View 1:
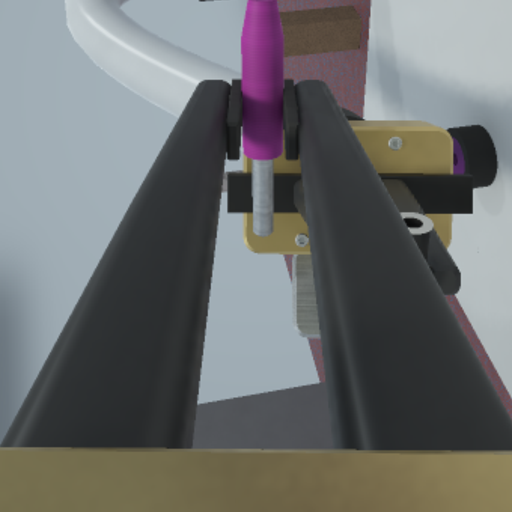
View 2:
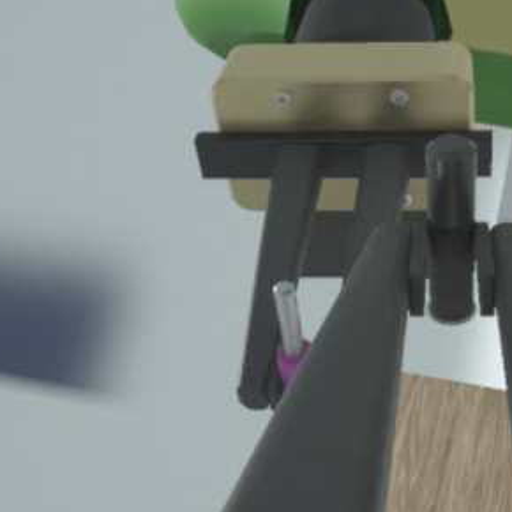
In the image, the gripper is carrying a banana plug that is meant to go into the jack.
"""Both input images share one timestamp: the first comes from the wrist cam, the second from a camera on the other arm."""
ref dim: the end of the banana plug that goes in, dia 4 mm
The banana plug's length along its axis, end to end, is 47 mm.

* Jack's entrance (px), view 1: (412, 222)
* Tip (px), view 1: (263, 232)
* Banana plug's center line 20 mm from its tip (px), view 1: (262, 141)
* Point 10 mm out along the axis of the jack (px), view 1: (416, 180)
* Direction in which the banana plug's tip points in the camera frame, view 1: [0.01, 0.93, 0.38]
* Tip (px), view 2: (283, 286)
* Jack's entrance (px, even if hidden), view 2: (451, 308)
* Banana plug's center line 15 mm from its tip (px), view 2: (293, 340)
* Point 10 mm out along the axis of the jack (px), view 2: (451, 348)
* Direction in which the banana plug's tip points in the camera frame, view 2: [-0.02, -0.78, -0.63]
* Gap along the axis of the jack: 0.4 cm
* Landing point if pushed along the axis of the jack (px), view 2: (280, 270)
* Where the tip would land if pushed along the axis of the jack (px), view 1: (263, 250)
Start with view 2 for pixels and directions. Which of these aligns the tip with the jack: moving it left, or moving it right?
Right
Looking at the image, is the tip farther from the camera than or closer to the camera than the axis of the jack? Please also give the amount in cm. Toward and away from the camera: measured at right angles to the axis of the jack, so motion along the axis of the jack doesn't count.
1.5 cm farther
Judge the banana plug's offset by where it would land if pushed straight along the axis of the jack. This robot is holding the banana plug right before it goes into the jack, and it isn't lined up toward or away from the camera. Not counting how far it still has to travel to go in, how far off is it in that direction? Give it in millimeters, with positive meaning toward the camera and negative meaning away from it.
-15 mm
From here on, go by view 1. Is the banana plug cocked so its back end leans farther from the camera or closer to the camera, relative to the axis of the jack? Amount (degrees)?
2.1° closer
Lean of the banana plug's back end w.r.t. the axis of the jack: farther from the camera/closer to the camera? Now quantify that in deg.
2.1° closer
